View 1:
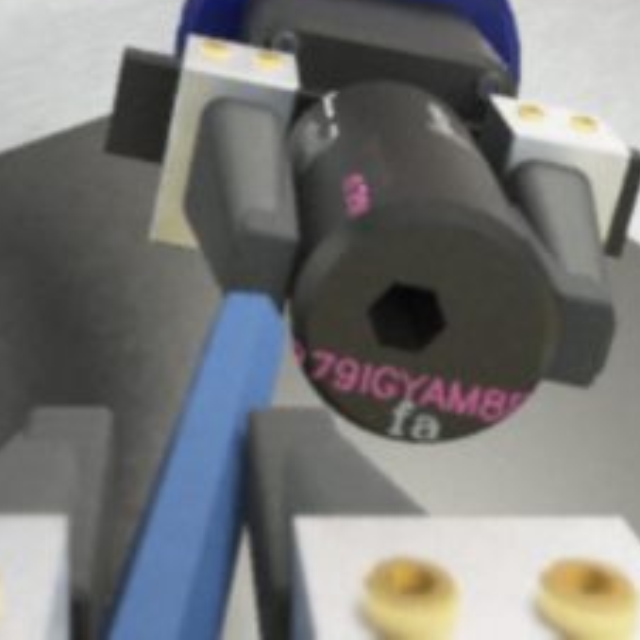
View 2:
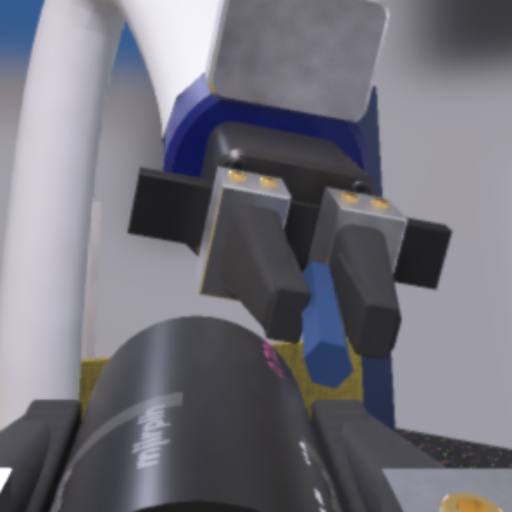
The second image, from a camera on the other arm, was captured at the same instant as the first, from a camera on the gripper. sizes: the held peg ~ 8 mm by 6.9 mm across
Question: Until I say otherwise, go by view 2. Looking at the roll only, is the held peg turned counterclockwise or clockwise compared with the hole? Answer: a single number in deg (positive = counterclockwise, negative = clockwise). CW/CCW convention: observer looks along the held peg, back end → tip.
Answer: 11
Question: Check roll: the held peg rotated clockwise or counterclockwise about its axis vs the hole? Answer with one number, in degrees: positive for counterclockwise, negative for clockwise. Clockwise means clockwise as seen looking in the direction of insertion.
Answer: 11
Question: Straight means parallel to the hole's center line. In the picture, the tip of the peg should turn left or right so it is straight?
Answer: right
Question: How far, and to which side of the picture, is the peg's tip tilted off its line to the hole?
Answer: 8° to the left
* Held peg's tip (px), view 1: [248, 325]
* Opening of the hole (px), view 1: [406, 317]
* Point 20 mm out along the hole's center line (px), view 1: [435, 421]
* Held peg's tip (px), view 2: [328, 364]
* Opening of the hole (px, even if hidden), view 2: [213, 410]
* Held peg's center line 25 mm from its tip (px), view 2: [322, 314]
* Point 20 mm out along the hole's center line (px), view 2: [210, 358]
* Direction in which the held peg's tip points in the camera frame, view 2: [-0.14, 0.02, -0.99]
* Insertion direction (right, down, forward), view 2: [0.00, 0.00, -1.00]
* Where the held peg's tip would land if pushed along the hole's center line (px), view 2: [345, 398]
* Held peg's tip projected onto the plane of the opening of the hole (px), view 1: [248, 270]
